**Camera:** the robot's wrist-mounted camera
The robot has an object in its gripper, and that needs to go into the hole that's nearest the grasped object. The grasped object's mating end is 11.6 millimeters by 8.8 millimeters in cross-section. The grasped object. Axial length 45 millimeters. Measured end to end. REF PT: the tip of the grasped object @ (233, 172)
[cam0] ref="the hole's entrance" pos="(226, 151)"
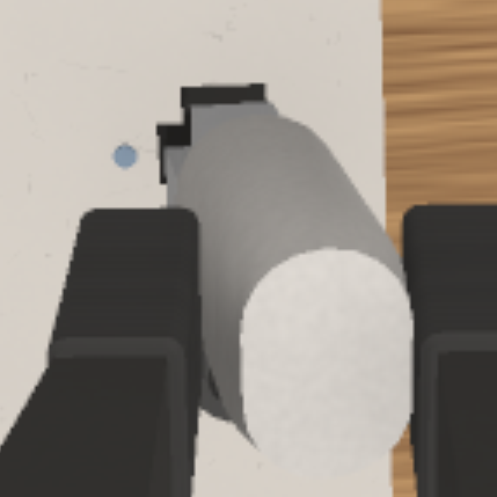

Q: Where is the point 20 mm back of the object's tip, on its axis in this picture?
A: (268, 244)

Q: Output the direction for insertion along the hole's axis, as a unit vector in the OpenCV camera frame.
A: [-0.02, -0.44, 0.90]

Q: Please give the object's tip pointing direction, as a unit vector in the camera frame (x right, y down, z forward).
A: [-0.17, -0.28, 0.95]

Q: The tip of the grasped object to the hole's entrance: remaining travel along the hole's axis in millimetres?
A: 7 mm

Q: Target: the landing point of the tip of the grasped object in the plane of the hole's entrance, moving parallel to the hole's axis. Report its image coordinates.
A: (234, 139)

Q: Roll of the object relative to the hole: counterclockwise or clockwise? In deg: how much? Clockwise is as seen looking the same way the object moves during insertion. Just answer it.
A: 1 degree clockwise

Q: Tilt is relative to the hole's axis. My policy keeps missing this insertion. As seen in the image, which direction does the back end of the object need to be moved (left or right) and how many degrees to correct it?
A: Left, 8 degrees

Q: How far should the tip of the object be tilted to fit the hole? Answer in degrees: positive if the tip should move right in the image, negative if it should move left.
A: +8°

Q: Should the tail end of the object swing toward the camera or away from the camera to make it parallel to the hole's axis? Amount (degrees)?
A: 10 degrees away

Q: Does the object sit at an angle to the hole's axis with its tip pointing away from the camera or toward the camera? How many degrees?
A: 10 degrees away

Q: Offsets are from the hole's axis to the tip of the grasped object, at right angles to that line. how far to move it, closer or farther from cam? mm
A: farther, 1 mm

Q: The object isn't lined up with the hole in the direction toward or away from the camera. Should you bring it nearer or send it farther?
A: Farther
